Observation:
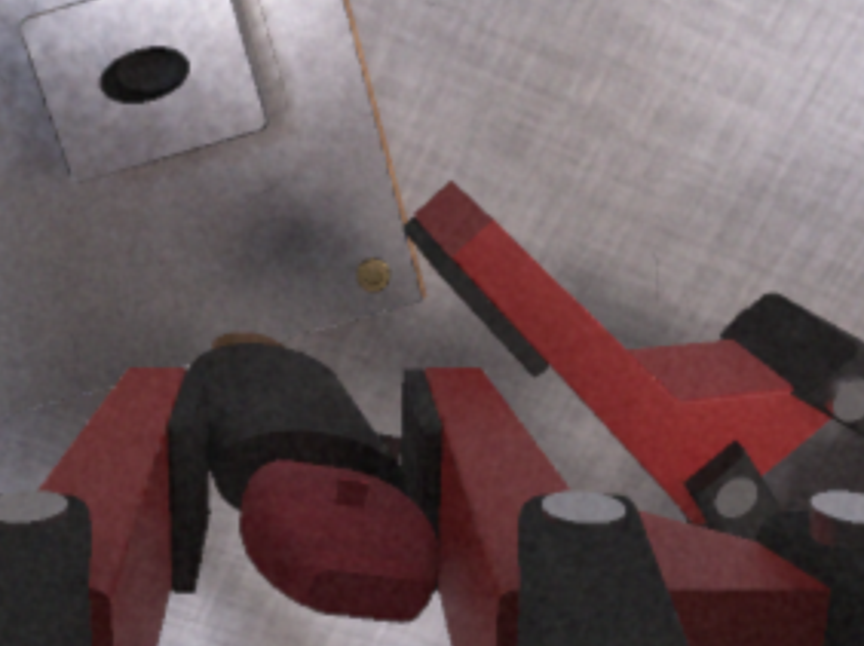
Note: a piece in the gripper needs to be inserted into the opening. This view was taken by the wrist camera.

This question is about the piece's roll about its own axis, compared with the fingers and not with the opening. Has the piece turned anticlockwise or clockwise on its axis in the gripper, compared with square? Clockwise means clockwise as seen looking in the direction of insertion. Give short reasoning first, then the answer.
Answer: Across its leading end, its midline runs from (213, 345) to (285, 357)
Square in the fingers, that would run from (212, 352) to (286, 349)
So it's rolled about 12° clockwise
So: clockwise

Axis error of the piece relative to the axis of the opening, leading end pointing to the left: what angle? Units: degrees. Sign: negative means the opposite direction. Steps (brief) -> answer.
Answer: Leading end at (249, 351)
50 mm back along its center line: (326, 511)
If it were straight, that would be at (227, 548)
The difference has a component of 98.8 px to the right
At about 12.86 px/mm, that's 98.8 / 12.86 = 7.7 mm
Its tail end leans asin(7.7 / 50) = 9° that way, so its leading end points to the left
So: 9

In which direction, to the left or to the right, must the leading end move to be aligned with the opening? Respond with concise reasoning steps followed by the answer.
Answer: Leading end at (249, 351), opening at (144, 75)
Gap along the axis ≈ 1.7 mm
Pushed straight in, it lands at (250, 347)
Its miss has a component of 97.1 px to the right
Scale that way ≈ 8.8 px/mm
Offset = 97.1 / 8.8 = 11.0 mm
So: left

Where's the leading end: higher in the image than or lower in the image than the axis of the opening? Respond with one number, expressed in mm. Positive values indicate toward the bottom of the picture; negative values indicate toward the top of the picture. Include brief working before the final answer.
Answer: Leading end at (249, 351), opening at (144, 75)
Gap along the axis ≈ 1.7 mm
Pushed straight in, it lands at (250, 347)
Its miss has a component of 271.7 px toward the bottom of the picture
Scale that way ≈ 8.66 px/mm
Offset = 271.7 / 8.66 = 31.4 mm
So: 31.4

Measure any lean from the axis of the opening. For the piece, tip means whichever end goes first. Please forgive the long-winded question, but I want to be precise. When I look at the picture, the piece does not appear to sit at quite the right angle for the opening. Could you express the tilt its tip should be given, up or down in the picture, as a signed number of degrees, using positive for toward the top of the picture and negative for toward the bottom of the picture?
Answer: +3°

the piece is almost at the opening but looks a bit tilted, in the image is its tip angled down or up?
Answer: its tip is angled down.

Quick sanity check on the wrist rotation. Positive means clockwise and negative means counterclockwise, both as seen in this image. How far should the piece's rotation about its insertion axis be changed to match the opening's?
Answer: -28°

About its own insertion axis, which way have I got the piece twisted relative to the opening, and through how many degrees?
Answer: Clockwise, through 28 degrees.

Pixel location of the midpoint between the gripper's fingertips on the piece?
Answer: (304, 442)

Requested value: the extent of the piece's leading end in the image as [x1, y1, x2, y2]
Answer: [212, 331, 286, 370]

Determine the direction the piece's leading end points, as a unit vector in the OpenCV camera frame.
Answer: [-0.17, -0.26, 0.95]

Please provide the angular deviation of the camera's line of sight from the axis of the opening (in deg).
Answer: 9°
